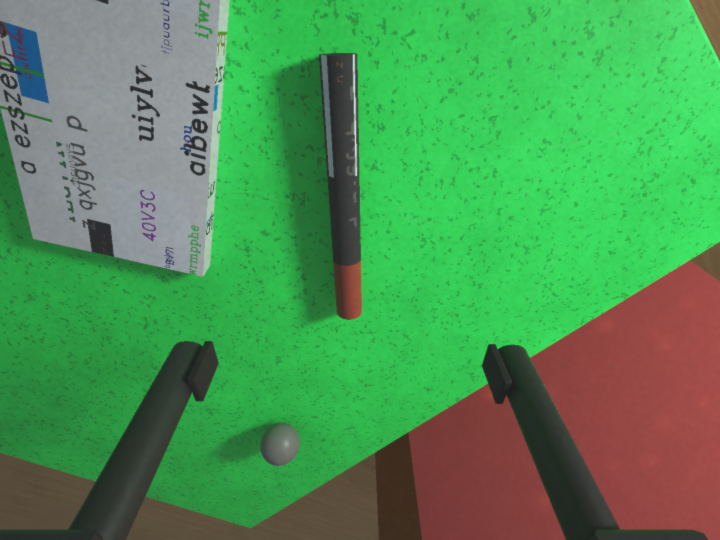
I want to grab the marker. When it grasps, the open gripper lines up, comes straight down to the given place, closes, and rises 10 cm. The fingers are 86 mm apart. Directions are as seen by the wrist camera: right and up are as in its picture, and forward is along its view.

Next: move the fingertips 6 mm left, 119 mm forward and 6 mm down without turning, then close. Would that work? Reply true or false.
false
